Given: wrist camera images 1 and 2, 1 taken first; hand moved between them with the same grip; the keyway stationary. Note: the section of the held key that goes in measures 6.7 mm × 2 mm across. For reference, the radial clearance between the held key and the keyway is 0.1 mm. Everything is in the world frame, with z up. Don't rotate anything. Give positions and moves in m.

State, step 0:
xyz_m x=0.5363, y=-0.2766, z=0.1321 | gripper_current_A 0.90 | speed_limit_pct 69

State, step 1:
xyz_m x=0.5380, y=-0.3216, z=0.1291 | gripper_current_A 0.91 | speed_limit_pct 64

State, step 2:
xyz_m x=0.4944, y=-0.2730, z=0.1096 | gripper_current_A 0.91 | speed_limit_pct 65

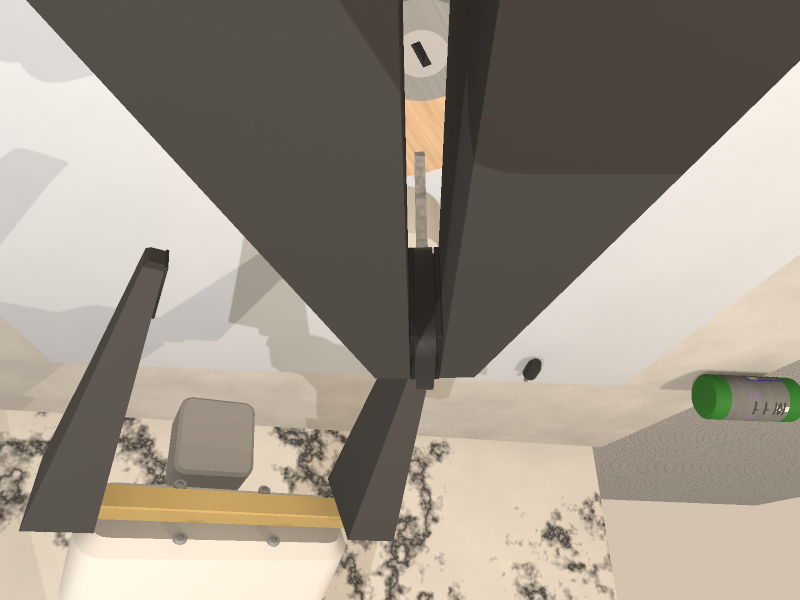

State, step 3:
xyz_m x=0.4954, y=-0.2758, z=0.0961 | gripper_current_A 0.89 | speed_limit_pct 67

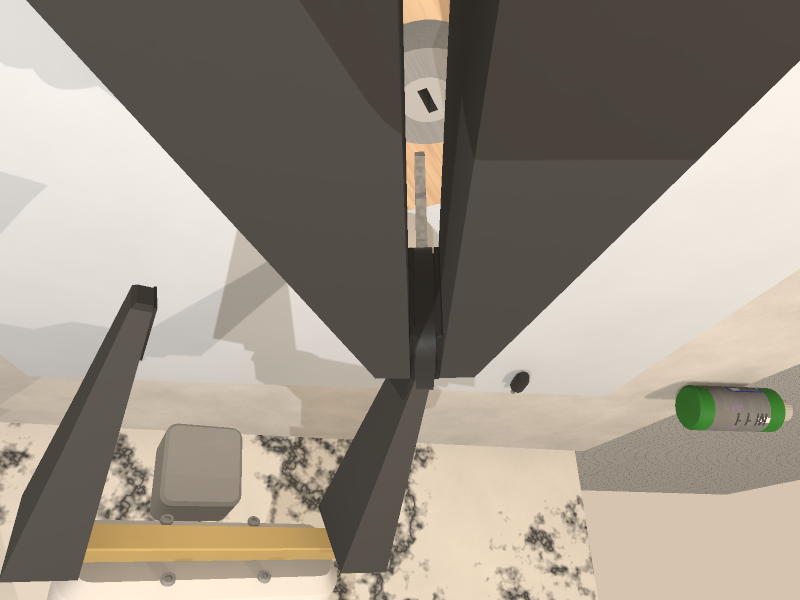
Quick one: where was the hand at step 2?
x=0.4944, y=-0.2730, z=0.1096
